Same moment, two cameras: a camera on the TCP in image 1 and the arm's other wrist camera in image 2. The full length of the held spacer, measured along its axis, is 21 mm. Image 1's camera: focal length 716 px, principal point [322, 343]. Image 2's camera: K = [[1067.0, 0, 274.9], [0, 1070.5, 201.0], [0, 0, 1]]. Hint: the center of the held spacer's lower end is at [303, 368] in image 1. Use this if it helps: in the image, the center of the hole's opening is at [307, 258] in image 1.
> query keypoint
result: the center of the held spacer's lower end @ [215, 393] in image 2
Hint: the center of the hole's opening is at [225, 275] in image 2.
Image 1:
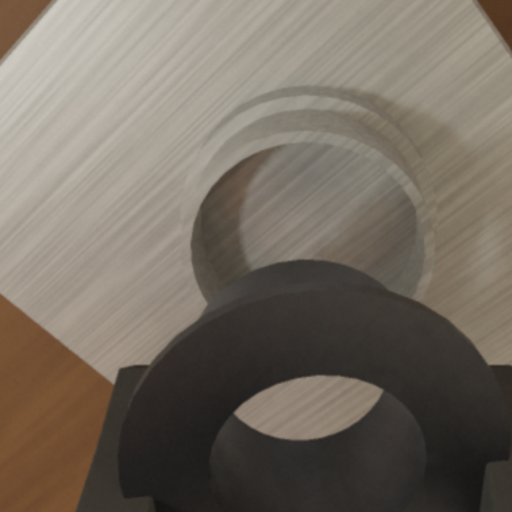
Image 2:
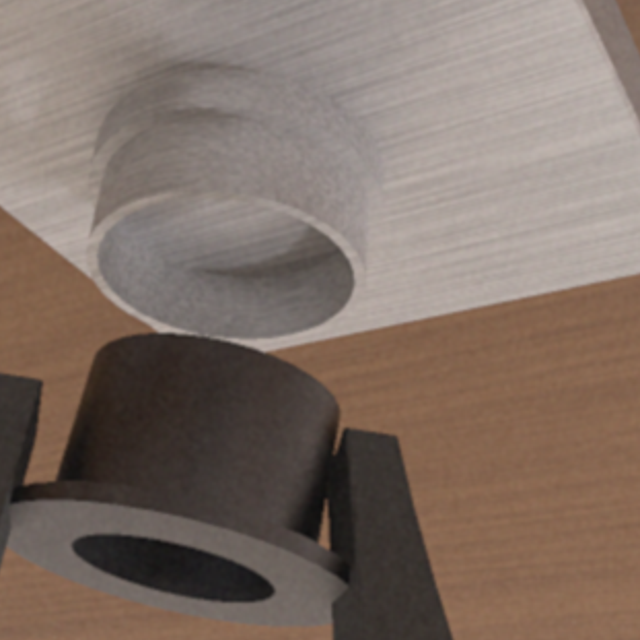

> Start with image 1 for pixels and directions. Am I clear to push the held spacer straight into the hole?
No. Tilt the held spacer's back end 5 degrees to the left and 4 degrees further from the camera, pivoting on its leading end. Shift the held spacer 6.3 mm nearer to the camera. Then slide it straight in.
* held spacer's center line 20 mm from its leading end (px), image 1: [317, 460]
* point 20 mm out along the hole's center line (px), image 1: [305, 324]
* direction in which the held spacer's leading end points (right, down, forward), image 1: [-0.10, -0.47, 0.88]
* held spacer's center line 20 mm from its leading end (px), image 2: [176, 557]
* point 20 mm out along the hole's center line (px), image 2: [207, 408]
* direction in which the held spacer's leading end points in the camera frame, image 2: [0.19, -0.82, 0.54]
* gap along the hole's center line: 20.8 mm
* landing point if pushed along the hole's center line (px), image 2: [233, 251]
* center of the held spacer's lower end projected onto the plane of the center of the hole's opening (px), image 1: [306, 294]
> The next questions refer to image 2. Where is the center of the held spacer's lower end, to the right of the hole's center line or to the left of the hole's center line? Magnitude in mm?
right, 0.7 mm
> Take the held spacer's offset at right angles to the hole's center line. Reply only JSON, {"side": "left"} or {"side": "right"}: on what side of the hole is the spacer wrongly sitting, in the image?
{"side": "right"}
